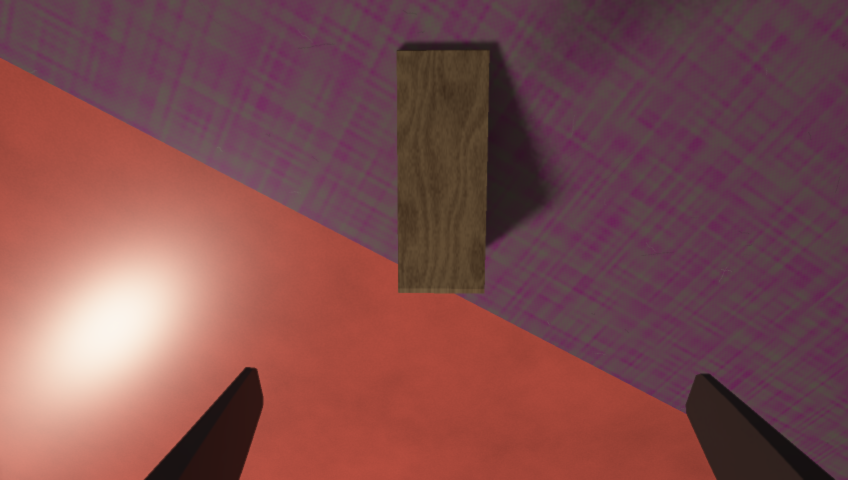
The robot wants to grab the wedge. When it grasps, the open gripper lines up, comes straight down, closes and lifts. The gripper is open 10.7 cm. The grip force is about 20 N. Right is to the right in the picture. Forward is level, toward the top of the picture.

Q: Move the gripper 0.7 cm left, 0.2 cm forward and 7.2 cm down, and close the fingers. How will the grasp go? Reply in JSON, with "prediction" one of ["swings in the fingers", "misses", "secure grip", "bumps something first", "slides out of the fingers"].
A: {"prediction": "secure grip"}
